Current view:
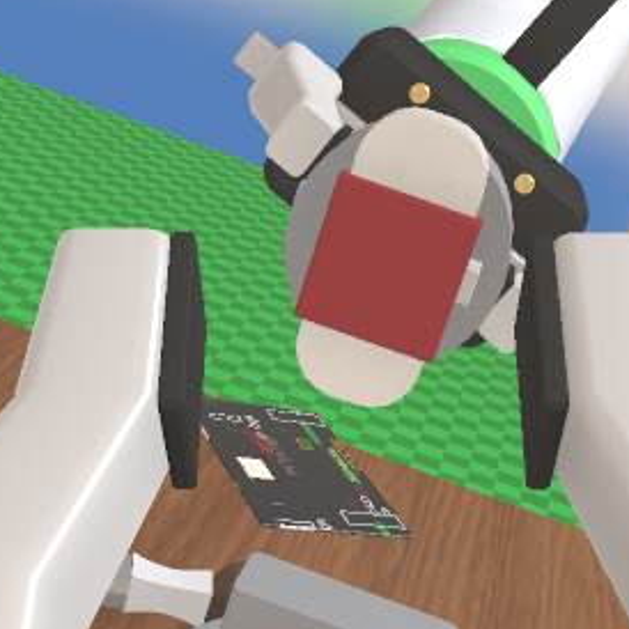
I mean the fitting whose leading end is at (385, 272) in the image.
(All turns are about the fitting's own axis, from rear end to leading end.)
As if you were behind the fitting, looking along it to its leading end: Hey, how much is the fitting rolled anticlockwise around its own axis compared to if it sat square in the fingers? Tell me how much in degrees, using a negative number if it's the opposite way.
-21
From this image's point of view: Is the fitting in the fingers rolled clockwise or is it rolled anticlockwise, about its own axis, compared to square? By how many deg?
Anticlockwise, 21 degrees
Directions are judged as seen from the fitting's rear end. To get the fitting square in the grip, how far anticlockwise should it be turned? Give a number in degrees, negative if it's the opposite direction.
+21
